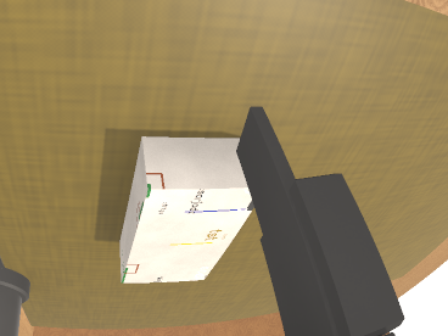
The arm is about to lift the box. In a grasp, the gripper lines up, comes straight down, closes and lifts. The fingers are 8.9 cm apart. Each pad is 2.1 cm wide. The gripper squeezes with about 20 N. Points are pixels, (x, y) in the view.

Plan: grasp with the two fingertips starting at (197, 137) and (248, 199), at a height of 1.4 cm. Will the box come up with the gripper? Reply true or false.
false
